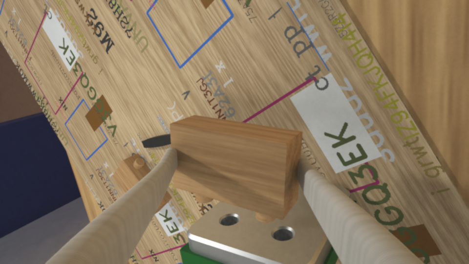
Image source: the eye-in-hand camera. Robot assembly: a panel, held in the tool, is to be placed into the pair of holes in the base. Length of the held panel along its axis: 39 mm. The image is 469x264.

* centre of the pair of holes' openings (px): x=254, y=226
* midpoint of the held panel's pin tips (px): x=233, y=208
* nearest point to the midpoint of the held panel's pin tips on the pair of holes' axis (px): x=250, y=191
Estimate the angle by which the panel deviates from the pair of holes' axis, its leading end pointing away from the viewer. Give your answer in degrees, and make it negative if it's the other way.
+0.6
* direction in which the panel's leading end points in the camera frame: [0.00, 0.95, 0.30]
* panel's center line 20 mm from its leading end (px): x=233, y=168
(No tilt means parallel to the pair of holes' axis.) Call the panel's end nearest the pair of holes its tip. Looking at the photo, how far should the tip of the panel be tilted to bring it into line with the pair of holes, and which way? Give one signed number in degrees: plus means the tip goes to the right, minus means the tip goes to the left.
7.8°
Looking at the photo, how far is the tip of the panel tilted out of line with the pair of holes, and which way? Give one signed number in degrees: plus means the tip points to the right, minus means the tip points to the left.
-7.8°
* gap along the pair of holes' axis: 20.4 mm
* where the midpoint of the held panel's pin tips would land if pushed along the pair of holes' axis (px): x=239, y=245
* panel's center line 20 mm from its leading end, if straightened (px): x=227, y=168
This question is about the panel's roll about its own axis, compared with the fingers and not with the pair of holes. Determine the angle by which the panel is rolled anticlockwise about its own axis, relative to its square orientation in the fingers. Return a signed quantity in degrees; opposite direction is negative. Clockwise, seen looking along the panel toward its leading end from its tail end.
-29.8
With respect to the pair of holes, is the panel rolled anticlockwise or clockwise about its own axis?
anticlockwise
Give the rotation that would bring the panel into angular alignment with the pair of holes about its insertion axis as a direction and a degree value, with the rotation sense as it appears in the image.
clockwise 3.4 deg
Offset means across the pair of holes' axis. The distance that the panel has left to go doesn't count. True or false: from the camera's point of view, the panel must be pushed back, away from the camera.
True
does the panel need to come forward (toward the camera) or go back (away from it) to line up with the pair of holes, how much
back, 13.6 mm
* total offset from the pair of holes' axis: 16.3 mm
